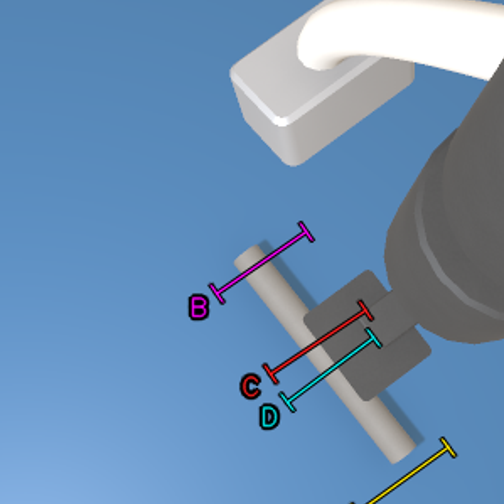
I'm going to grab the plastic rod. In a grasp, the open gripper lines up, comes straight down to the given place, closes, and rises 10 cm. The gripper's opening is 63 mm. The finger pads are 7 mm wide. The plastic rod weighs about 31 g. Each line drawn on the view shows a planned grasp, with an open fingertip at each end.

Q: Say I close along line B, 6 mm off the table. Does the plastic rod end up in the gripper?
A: Yes
